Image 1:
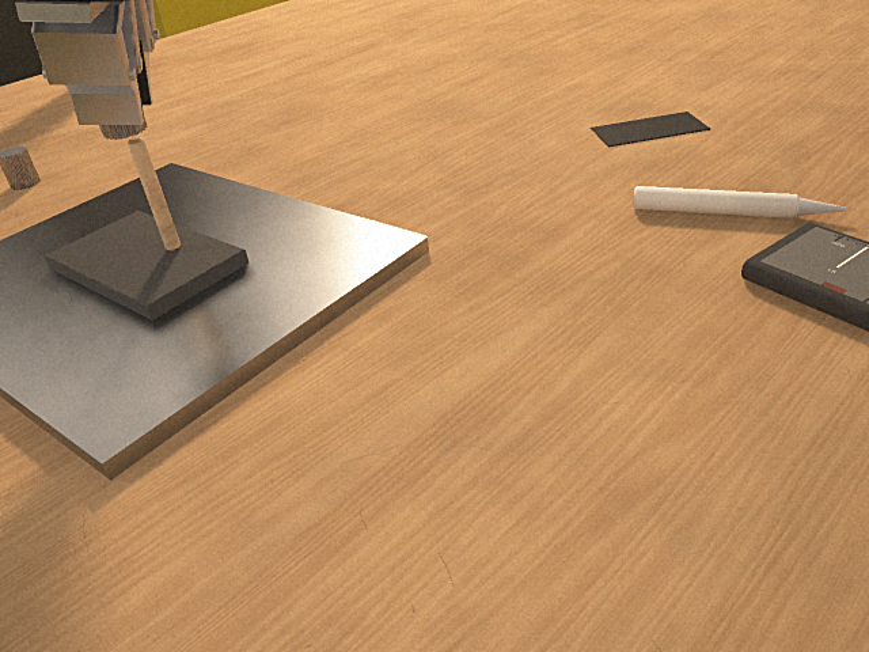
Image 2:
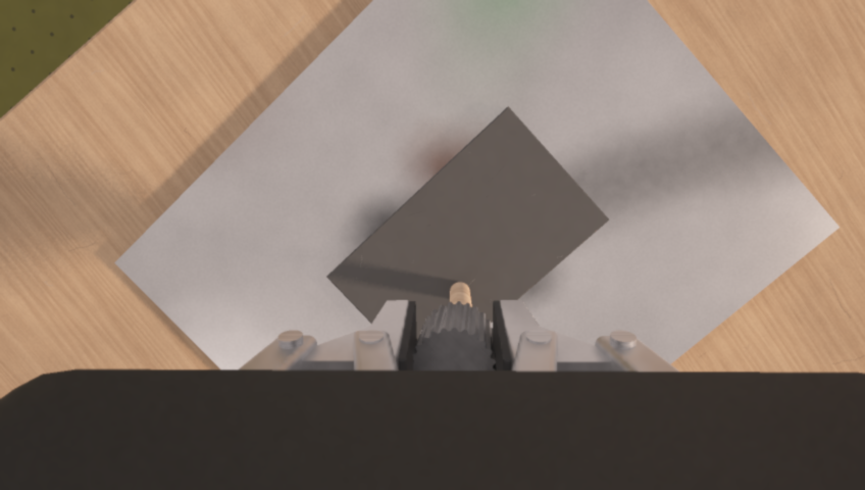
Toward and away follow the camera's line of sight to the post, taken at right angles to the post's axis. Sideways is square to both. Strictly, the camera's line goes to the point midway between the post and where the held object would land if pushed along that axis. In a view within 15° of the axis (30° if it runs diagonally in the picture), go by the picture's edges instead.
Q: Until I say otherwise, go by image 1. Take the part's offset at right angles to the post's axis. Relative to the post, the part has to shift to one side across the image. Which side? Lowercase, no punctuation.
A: right
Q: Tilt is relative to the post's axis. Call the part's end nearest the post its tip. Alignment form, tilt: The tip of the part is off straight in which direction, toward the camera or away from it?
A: The tip is off straight by 3° away from the camera.
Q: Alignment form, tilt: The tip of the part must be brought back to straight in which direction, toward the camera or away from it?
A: The tip must be brought back 3° toward the camera.
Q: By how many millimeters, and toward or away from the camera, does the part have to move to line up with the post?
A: 0.6 mm away from the camera.
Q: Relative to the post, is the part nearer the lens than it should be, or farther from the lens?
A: Nearer
